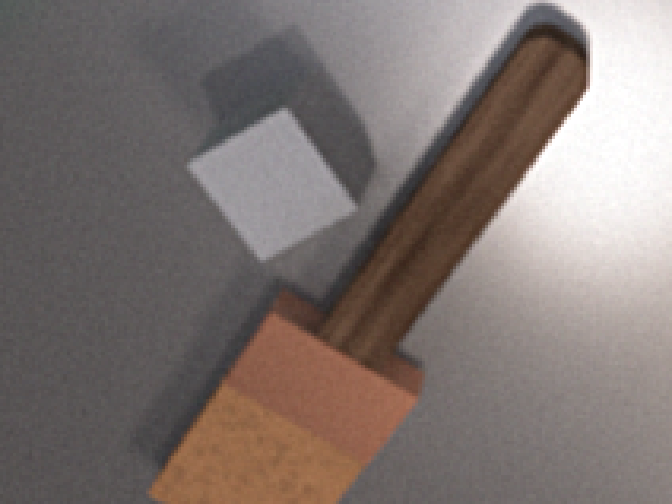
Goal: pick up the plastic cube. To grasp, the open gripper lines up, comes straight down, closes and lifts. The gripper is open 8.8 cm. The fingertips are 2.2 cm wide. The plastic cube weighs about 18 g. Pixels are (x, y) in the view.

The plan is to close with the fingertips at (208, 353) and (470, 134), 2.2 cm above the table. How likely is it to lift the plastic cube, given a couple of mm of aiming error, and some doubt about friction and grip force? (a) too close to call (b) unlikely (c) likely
a
